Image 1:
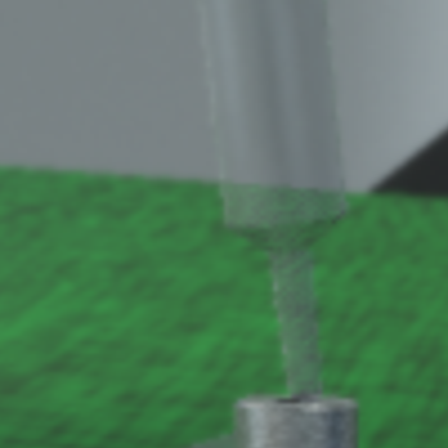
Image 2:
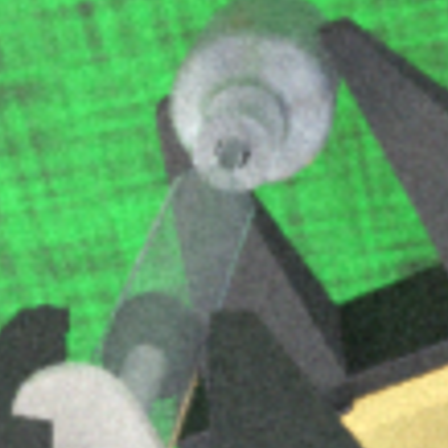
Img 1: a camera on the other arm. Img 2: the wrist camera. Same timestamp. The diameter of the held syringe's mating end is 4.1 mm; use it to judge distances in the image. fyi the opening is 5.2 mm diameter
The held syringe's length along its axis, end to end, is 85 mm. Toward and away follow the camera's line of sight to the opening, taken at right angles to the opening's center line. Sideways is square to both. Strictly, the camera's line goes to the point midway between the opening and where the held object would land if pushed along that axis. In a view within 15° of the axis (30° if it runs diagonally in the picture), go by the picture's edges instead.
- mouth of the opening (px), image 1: [296, 400]
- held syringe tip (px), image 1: [305, 395]
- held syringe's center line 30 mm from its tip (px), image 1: [271, 80]
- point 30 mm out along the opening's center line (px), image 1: [299, 83]
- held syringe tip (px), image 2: [233, 145]
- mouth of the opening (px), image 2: [232, 153]
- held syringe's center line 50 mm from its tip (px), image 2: [152, 346]
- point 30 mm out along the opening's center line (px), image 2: [200, 231]
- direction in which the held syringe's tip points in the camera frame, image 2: [0.22, -0.41, 0.88]
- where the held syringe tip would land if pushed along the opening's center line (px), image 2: [234, 144]
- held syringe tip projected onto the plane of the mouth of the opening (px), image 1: [305, 399]

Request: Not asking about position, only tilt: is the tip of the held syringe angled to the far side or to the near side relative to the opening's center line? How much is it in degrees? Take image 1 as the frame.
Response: far side, 6.3°

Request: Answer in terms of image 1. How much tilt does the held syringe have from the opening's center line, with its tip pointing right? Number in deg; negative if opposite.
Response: 6.7

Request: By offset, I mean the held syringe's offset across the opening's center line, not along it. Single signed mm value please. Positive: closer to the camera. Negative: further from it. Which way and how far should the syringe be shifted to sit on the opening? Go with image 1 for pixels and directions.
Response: 1.1

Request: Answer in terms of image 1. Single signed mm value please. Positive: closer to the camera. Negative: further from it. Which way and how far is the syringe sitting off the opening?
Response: -1.1
